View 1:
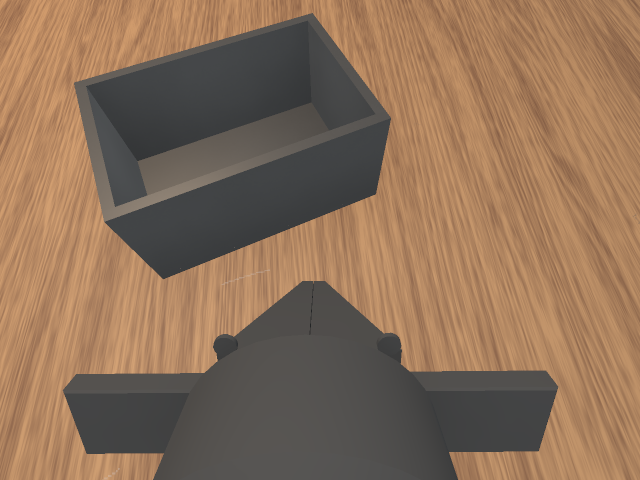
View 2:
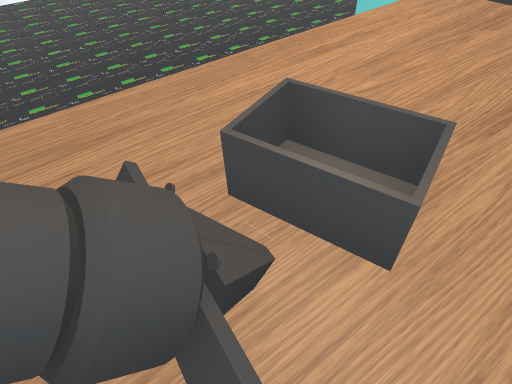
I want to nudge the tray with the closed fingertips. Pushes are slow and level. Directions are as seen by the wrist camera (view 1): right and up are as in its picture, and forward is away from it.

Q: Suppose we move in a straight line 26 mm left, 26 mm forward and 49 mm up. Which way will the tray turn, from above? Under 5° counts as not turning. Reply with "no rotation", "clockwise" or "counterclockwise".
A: no rotation

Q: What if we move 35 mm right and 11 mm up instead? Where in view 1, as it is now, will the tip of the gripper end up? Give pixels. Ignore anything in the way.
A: (414, 270)

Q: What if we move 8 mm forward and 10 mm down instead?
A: (314, 325)
